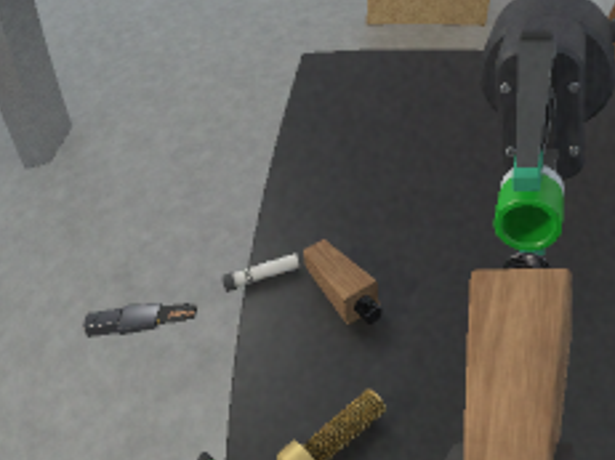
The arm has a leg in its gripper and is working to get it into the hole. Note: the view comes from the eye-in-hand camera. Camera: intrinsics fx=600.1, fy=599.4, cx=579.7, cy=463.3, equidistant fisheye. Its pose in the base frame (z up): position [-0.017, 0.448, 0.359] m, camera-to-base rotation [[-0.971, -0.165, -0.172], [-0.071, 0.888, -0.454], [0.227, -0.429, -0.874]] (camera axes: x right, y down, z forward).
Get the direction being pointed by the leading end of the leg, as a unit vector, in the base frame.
[0.06, -1.00, -0.05]

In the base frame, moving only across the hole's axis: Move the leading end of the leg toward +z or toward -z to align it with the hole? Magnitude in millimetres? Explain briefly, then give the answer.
Move to the right ≈ -1.1 mm, along [-1.00, -0.05, 0.08]
Move away from the viewer ≈ -3.1 mm, along [-0.09, 0.04, -1.00]
z: -1.1 × 0.08 + -3.1 × -1.0 = 3.0 mm
Final answer: +z, 3.0 mm

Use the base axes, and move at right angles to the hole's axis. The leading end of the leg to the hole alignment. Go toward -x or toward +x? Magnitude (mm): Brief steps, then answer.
Move to the right ≈ -1.1 mm, along [-1.00, -0.05, 0.08]
Move away from the viewer ≈ -3.1 mm, along [-0.09, 0.04, -1.00]
x: -1.1 × -1.0 + -3.1 × -0.09 = 1.4 mm
Final answer: +x, 1.4 mm

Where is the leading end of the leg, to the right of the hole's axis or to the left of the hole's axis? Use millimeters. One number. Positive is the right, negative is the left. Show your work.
Leading end at [526, 268], hole at [527, 226]
Gap along the axis ≈ 18.8 mm
Pushed straight in, it lands at [530, 233]
Its miss has a component of 3.0 px to the right
Scale that way ≈ 2.86 px/mm
Offset = 3.0 / 2.86 = 1.0 mm
Final answer: 1.0

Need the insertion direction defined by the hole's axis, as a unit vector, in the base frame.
[0.05, -1.00, -0.04]

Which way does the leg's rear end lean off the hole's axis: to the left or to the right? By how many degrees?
right, 1°

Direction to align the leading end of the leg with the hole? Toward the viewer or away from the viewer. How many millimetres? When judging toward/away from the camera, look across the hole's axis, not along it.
toward, 3.1 mm
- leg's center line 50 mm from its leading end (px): [516, 389]
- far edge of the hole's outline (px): [525, 244]
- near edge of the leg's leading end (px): [528, 252]
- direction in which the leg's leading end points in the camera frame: [0.00, -0.88, 0.48]
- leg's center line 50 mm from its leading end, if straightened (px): [514, 389]
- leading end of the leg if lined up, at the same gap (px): [523, 261]
